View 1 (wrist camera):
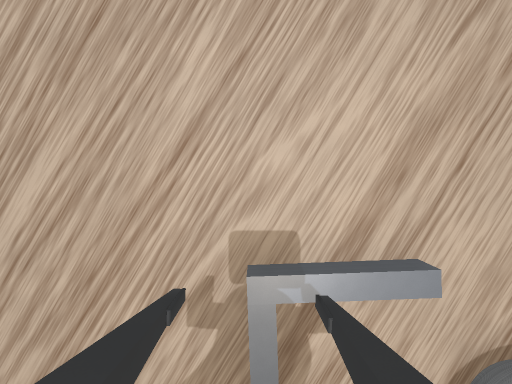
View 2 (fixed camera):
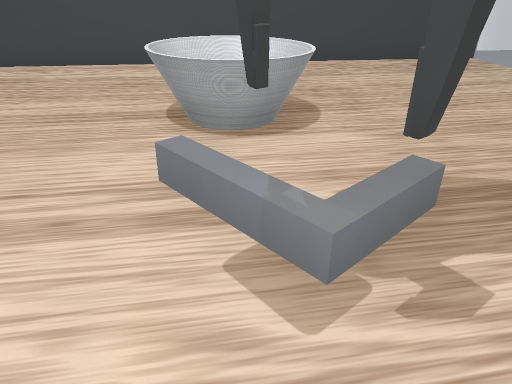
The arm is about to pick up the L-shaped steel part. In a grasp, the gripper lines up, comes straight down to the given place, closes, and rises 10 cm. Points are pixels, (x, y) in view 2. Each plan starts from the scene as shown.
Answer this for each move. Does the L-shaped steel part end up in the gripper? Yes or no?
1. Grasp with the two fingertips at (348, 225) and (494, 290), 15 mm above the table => No
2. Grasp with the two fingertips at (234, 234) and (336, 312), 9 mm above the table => No
